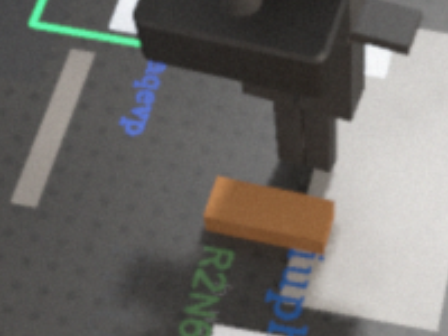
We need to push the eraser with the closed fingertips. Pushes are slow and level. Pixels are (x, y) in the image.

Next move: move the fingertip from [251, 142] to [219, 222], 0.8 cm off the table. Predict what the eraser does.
It slides, and turns counterclockwise by about 45° (seen from above).
